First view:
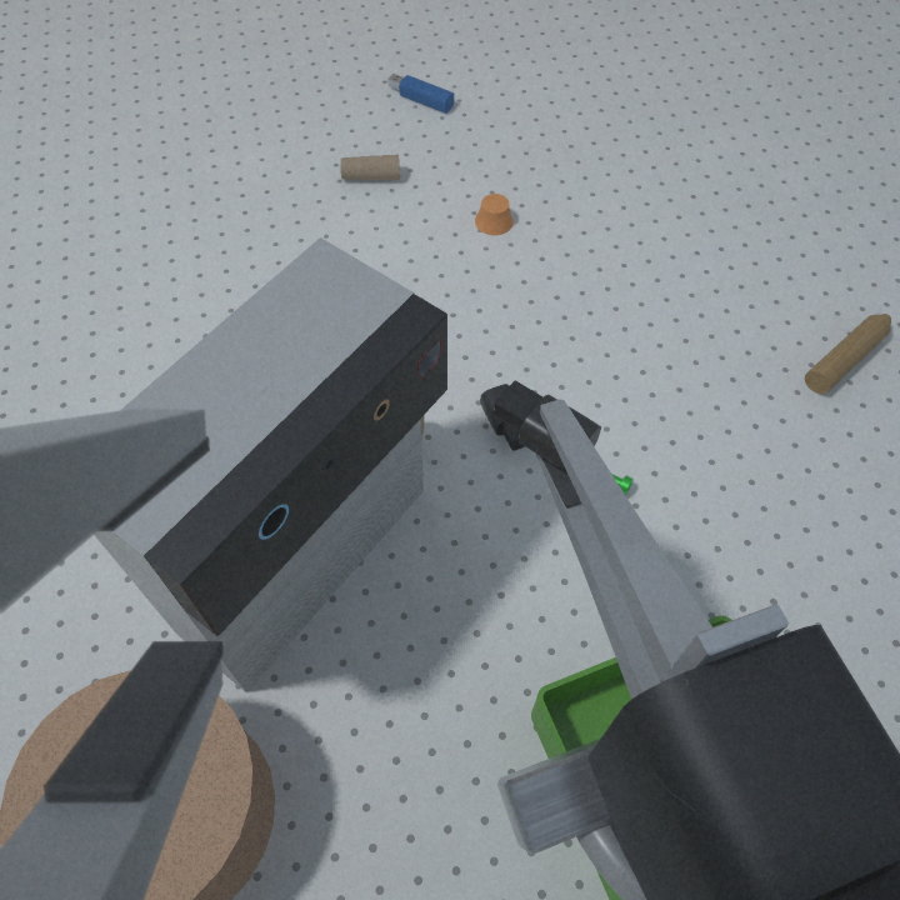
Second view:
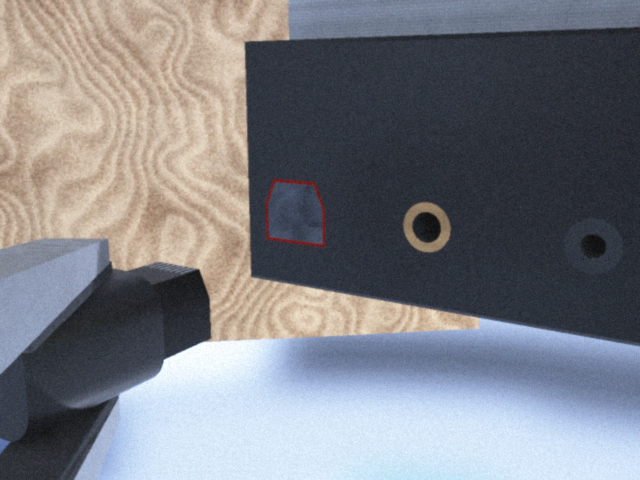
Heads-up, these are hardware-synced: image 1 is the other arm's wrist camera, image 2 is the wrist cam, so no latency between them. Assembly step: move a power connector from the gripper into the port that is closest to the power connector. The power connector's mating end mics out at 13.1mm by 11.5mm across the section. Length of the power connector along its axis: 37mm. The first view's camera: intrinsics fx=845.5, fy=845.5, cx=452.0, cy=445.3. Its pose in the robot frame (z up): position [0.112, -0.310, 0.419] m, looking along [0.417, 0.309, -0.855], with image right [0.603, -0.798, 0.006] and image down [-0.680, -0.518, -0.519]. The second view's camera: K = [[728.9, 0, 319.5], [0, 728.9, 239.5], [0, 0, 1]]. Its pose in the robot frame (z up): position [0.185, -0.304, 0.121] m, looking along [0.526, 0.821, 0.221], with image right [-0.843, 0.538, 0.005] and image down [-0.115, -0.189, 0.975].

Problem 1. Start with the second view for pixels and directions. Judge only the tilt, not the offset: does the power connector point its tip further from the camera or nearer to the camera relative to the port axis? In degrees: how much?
0 degrees

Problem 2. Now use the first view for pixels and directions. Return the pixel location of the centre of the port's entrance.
(429, 360)

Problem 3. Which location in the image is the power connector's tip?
(503, 399)

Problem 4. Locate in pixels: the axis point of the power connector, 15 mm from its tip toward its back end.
(536, 420)

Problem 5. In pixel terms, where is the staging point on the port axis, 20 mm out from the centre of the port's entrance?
(469, 385)

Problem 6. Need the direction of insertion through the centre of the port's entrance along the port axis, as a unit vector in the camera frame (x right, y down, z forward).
[-0.80, -0.52, 0.31]

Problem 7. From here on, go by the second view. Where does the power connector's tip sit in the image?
(181, 298)

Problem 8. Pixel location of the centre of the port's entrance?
(294, 212)

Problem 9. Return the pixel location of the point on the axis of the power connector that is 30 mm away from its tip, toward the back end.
(24, 355)

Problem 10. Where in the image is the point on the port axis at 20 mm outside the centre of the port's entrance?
(233, 229)

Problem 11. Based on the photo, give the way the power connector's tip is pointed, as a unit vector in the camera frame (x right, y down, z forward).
[0.54, -0.19, 0.82]

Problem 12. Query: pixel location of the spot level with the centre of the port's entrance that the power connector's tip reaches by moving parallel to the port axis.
(305, 252)

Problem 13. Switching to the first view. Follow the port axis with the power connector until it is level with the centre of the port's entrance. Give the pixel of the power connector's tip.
(425, 351)

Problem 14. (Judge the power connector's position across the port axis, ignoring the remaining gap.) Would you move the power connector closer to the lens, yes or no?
No

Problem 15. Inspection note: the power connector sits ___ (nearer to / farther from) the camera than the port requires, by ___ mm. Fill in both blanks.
Nearer to, 8.5 mm
